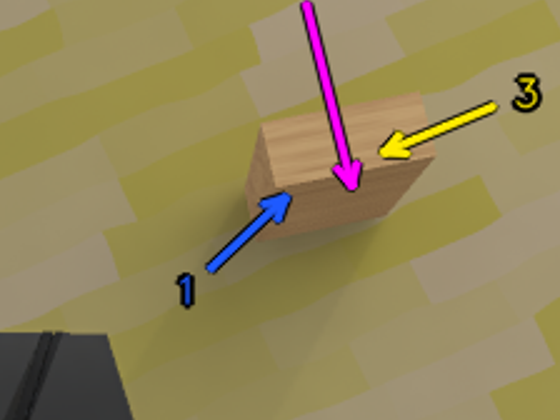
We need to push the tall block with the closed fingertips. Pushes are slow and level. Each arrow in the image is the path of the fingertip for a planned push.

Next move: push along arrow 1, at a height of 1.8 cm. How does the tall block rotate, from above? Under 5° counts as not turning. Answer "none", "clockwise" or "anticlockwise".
clockwise
